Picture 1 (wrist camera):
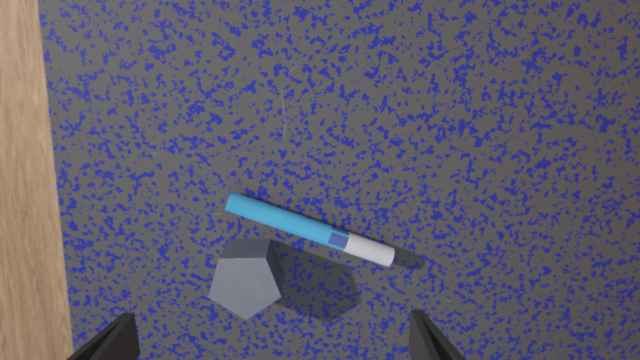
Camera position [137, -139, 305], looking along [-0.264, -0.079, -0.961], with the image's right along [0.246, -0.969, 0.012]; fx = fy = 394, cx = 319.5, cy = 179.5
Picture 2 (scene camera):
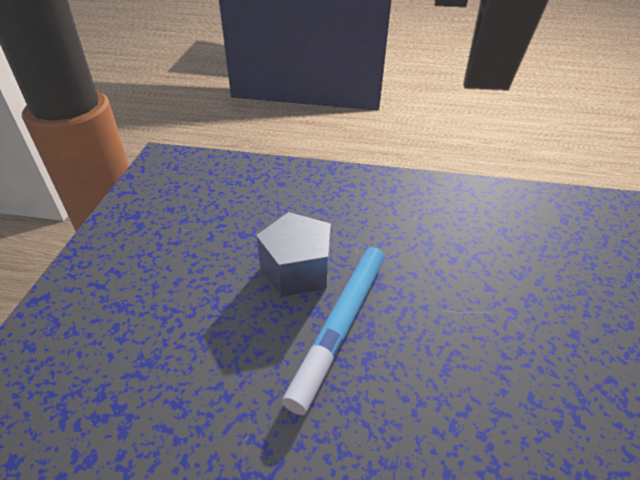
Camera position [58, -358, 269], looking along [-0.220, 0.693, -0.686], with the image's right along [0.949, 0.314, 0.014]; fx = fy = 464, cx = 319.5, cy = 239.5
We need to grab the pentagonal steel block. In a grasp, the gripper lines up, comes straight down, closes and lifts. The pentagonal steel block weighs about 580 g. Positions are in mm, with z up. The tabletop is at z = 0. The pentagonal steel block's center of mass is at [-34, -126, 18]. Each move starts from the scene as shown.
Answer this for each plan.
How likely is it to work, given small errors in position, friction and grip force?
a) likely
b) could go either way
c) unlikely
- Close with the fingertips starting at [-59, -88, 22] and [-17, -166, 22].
a
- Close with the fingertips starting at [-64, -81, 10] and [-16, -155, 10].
a
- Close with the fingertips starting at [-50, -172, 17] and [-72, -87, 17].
c
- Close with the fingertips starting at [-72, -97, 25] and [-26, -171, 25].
b
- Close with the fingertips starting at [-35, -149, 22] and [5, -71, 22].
c
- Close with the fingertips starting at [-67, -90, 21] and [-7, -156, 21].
a
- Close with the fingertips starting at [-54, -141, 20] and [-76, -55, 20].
c
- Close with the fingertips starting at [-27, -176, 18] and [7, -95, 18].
c
